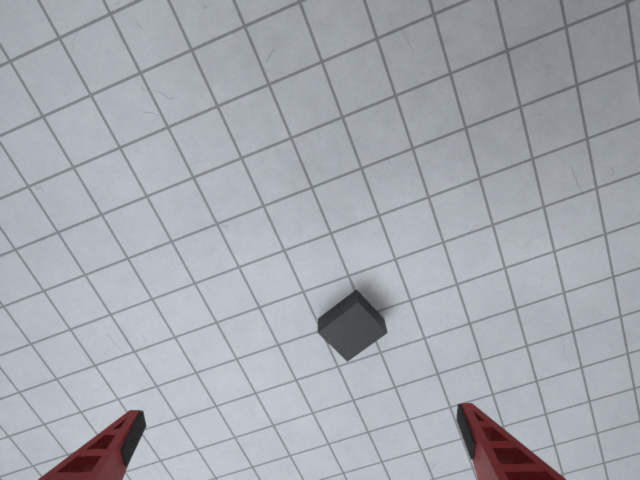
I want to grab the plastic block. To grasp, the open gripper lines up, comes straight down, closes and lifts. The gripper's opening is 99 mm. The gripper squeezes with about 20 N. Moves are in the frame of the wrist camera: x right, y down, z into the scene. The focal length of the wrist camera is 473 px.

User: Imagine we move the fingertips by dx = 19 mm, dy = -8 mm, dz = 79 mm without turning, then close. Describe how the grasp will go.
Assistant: It slips out as the fingers close.

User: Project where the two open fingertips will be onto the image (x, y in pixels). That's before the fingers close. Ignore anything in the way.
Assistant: (243, 341) and (448, 336)

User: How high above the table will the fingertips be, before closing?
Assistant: 7 mm
